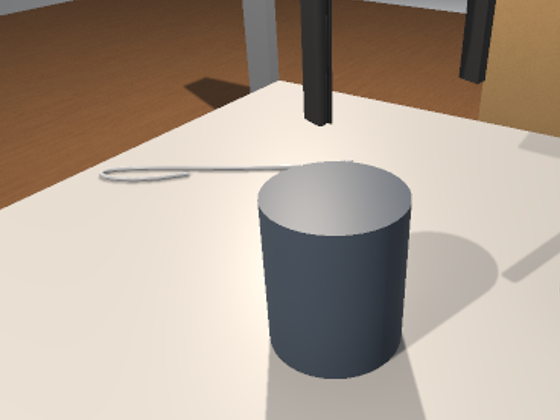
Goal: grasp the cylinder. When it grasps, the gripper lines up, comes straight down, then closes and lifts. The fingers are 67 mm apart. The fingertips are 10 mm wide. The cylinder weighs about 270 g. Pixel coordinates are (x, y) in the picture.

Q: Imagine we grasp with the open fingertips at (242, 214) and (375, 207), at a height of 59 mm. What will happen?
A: A finger hits the cylinder on the way in.
